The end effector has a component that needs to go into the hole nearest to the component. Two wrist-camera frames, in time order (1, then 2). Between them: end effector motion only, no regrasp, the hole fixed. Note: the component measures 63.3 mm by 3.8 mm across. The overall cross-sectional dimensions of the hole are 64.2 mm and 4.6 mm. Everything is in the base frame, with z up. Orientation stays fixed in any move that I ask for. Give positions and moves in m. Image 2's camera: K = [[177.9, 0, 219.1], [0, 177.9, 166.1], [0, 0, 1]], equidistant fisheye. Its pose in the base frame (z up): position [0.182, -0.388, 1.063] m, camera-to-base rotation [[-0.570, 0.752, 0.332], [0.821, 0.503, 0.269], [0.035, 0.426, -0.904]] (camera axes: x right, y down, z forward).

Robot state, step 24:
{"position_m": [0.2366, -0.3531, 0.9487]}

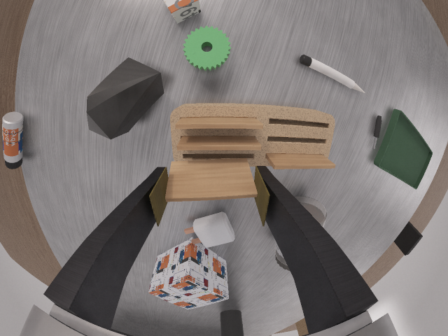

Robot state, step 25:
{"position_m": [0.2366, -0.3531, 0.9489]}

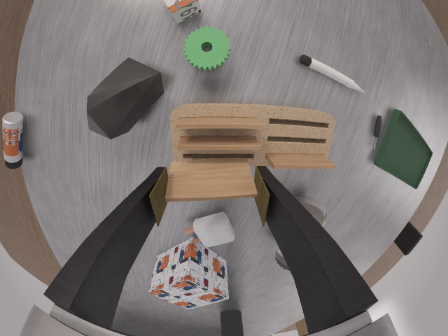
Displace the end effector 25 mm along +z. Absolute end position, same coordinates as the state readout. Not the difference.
[0.2366, -0.3531, 0.9739]
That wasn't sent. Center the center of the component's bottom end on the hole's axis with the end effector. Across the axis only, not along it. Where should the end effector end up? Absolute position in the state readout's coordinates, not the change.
[0.2322, -0.3464, 0.9489]
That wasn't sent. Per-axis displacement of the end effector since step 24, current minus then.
[0.0000, 0.0000, 0.0002]
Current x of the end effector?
0.2366 m
